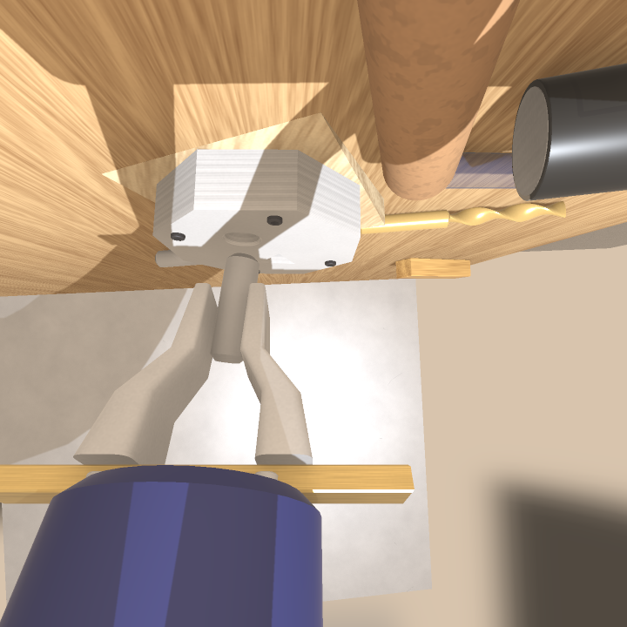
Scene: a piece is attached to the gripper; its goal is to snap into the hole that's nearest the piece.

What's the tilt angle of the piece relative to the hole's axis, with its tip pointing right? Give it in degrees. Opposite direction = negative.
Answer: 7
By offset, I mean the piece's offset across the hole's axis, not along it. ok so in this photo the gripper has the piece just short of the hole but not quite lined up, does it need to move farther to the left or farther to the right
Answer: farther to the left
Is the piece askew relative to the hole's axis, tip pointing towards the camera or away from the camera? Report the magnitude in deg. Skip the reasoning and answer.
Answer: 3° away
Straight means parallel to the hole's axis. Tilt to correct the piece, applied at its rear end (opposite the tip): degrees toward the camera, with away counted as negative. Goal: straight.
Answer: -3°
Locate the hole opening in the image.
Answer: (242, 239)
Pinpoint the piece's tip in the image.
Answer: (243, 257)
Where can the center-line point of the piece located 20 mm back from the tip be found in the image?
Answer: (234, 313)
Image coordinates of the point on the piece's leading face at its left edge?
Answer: (232, 255)
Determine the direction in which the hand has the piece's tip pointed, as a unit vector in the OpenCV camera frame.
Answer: [0.11, -0.97, 0.22]
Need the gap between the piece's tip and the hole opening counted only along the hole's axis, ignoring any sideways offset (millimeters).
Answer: 6.8
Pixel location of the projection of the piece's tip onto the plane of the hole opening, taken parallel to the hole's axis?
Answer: (244, 238)
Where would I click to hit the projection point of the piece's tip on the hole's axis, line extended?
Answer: (241, 258)
